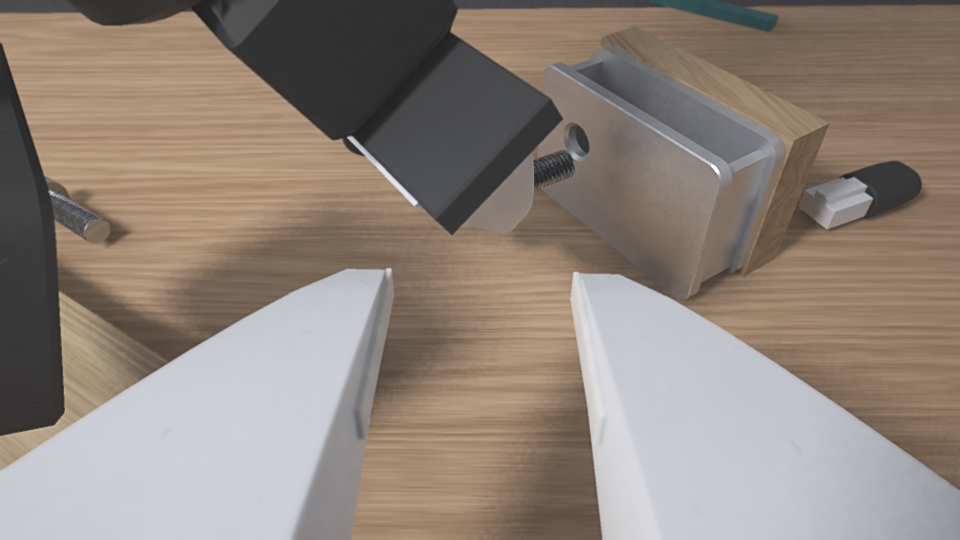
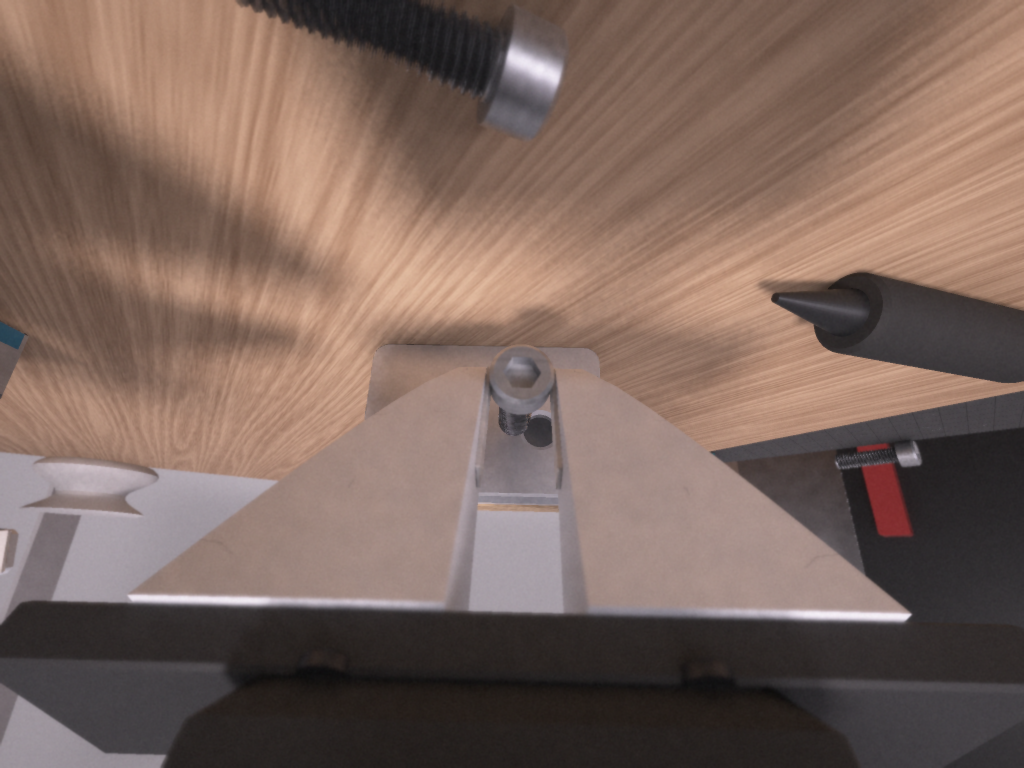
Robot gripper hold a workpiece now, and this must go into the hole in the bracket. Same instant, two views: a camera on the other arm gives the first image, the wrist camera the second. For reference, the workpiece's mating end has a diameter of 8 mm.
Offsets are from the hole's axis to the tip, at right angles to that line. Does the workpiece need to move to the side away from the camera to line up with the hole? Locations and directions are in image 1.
Yes
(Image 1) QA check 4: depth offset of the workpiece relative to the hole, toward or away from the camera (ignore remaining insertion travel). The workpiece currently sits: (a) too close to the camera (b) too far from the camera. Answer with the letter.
a
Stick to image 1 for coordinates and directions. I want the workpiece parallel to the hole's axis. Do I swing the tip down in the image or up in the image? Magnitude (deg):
up, 2.2°
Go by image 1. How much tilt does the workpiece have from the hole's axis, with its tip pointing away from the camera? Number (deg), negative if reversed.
-2.1
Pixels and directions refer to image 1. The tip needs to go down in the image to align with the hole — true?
no
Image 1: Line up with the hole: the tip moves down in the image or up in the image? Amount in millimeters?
up, 4.3 mm
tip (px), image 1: [566, 163]
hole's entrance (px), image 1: [576, 142]
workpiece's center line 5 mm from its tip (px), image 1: [551, 168]
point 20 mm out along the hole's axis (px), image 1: [518, 165]
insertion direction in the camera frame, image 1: [0.83, -0.40, 0.38]
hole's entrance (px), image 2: [540, 429]
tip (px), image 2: [513, 421]
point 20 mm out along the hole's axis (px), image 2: [544, 406]
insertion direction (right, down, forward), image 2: [0.00, 0.37, 0.93]
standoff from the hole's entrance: 9.2 mm
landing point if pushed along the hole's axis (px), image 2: [514, 431]
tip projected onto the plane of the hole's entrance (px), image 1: [592, 152]
